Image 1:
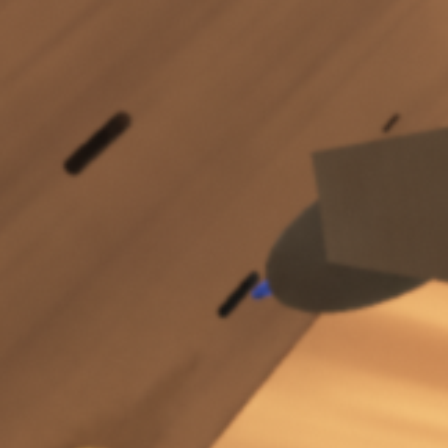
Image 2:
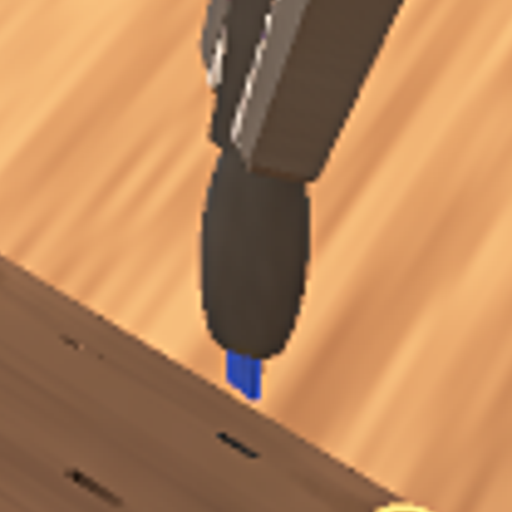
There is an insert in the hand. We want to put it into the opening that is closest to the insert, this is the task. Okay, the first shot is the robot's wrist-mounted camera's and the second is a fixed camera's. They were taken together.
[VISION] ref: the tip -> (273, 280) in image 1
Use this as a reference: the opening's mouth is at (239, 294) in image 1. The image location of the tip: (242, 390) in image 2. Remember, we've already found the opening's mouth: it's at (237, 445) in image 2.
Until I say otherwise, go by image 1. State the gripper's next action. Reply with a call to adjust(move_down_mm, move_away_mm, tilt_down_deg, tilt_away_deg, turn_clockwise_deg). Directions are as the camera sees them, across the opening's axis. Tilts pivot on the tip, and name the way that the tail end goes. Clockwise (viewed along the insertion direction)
adjust(0.0, 0.0, 0, 0, -9)
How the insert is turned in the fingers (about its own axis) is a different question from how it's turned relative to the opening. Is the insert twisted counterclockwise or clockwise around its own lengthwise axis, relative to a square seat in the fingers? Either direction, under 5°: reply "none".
counterclockwise
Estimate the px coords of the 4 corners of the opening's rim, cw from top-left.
(253, 268), (262, 278), (224, 320), (215, 311)
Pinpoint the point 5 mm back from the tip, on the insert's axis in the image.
(306, 266)
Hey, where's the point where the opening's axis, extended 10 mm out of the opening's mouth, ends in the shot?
(301, 268)
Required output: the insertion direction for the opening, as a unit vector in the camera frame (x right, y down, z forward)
[-0.62, 0.22, 0.76]
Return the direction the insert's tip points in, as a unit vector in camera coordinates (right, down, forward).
[-0.62, 0.22, 0.76]
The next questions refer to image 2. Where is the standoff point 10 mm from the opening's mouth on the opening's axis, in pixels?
(245, 347)
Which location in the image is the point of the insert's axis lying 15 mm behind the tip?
(255, 240)
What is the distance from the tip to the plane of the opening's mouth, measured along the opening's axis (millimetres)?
5.6
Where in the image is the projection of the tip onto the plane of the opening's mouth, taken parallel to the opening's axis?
(237, 445)
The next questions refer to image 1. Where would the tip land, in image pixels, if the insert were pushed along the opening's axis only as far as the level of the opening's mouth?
(239, 294)
